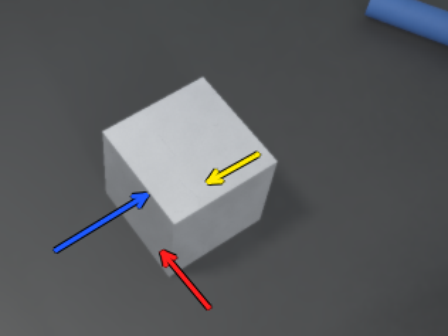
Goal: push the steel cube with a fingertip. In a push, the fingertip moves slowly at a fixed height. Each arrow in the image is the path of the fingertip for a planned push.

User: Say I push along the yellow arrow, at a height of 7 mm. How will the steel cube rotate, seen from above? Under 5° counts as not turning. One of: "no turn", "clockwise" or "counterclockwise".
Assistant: no turn
